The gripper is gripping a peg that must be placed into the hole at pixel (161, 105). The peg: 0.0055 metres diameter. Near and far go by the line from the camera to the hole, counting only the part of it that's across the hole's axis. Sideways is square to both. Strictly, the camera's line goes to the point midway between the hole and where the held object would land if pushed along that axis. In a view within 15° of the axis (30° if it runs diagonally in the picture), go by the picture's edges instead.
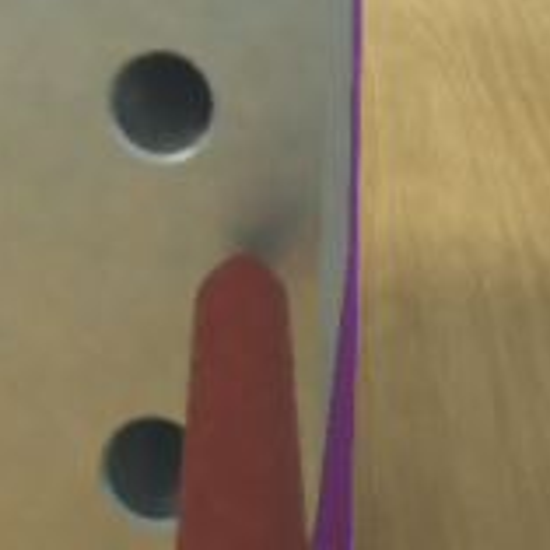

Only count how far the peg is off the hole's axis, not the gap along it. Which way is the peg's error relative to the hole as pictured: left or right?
Right
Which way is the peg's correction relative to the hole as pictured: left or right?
Left
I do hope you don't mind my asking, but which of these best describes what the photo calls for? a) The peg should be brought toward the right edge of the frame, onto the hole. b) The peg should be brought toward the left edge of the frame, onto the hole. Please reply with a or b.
b
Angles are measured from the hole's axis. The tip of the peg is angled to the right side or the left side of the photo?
It is angled to the left side.
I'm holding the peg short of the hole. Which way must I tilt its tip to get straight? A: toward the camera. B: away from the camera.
A
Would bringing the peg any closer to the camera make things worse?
No
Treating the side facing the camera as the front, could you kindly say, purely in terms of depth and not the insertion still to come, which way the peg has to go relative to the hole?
Toward the front
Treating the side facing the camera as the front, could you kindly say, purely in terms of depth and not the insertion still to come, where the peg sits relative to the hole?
Behind it
